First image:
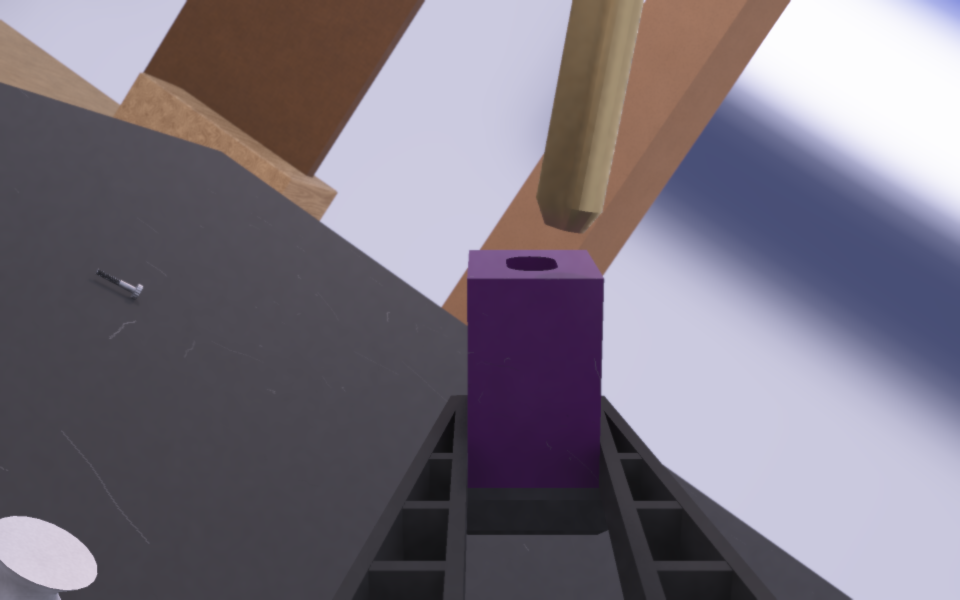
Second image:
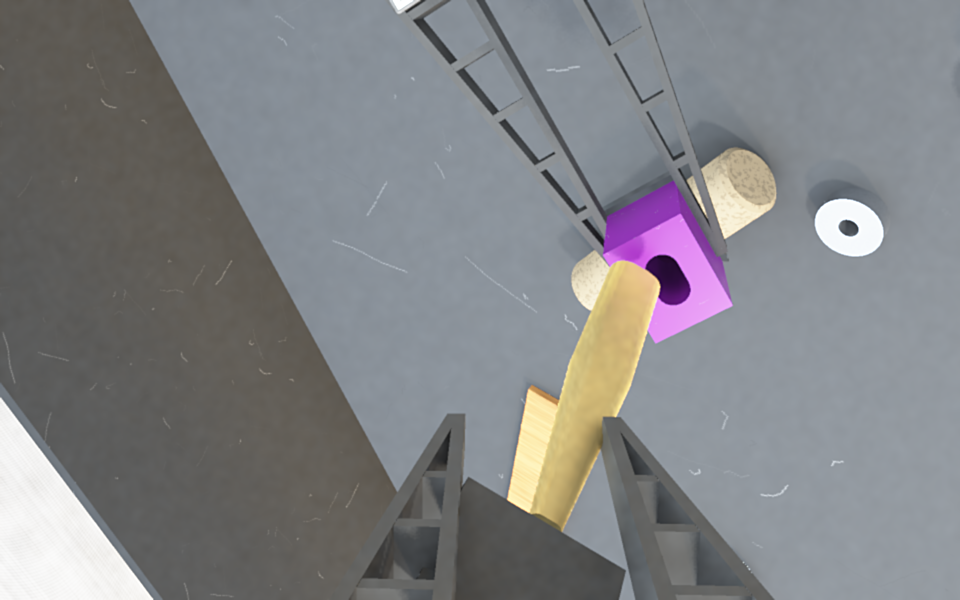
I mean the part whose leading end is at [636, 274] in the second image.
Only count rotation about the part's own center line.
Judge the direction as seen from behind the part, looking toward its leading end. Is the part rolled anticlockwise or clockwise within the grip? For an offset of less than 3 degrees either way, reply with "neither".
Clockwise
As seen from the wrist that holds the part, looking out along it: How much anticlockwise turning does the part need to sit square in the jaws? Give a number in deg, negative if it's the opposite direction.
25
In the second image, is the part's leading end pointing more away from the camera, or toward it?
Away
